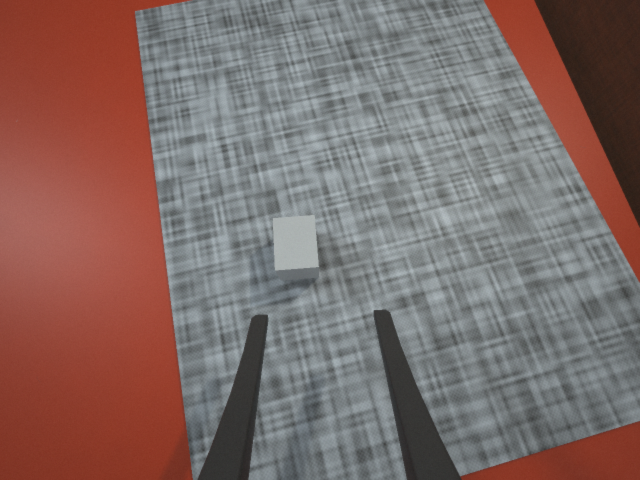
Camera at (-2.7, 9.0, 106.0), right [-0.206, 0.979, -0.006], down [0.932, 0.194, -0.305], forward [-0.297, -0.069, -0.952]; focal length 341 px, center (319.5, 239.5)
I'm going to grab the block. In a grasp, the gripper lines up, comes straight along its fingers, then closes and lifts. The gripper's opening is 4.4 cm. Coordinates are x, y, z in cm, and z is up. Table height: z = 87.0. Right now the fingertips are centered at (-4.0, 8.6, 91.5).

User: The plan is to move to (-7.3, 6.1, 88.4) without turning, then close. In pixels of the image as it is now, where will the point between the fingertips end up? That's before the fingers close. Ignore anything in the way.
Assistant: (288, 250)

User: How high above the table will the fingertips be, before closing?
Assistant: 1.4 cm

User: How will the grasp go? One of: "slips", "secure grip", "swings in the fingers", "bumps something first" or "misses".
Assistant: secure grip

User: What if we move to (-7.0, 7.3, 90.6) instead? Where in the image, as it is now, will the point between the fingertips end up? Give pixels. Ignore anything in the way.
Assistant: (306, 248)
